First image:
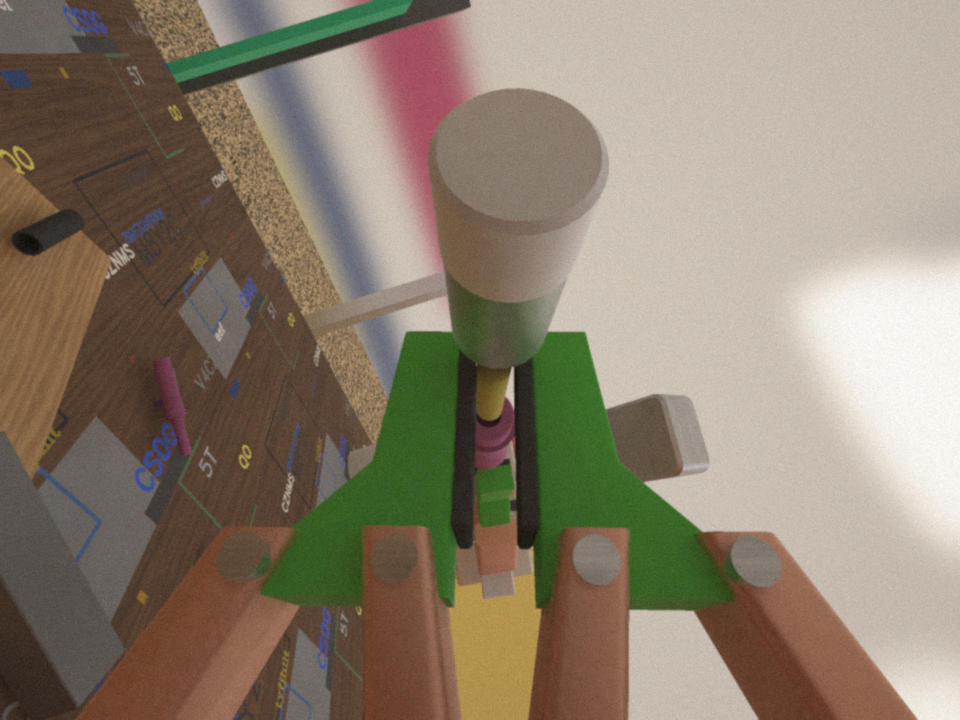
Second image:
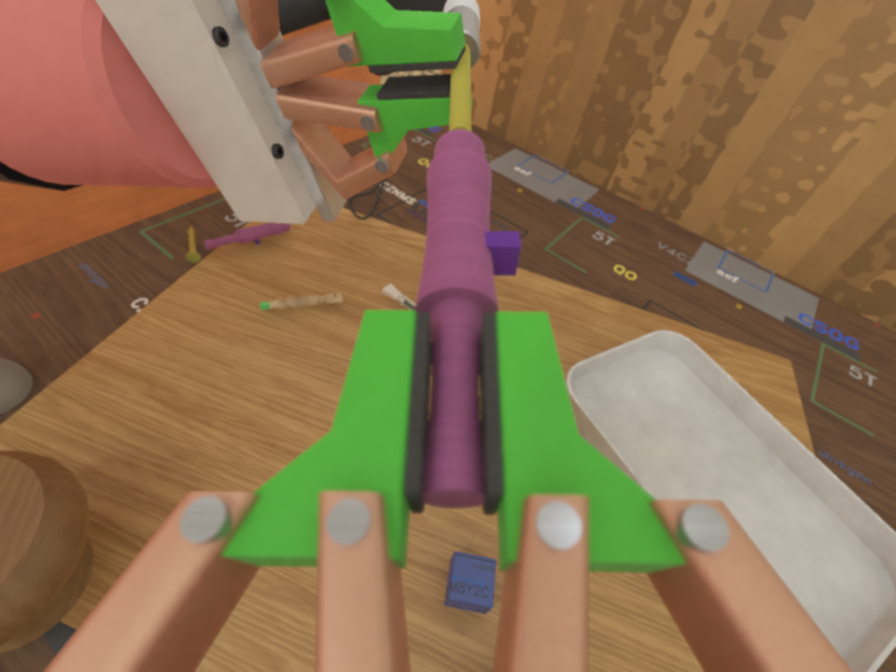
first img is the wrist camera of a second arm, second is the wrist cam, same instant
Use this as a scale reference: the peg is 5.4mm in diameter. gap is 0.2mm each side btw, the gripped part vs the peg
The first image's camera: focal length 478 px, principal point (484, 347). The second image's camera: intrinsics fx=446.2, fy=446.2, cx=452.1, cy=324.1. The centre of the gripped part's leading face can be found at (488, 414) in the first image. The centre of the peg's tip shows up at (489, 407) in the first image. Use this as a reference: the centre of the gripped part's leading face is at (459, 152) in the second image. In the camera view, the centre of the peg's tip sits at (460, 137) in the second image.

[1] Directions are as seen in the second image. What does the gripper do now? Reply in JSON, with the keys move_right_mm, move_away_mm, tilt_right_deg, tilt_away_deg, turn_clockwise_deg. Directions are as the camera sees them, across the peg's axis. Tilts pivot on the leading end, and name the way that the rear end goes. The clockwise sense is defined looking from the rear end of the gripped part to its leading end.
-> {"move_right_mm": 0.1, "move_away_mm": 0.0, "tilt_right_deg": 0, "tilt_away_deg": 0, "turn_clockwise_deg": 0}
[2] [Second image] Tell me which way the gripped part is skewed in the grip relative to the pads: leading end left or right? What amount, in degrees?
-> right, 0.3°
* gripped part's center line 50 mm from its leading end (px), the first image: (485, 448)
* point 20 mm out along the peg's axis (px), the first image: (487, 426)
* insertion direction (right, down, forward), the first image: [0.02, -0.34, -0.94]
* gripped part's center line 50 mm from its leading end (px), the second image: (456, 331)
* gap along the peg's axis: 6 mm
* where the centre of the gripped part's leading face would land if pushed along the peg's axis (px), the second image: (459, 137)
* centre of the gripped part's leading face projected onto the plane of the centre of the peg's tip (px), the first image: (489, 408)
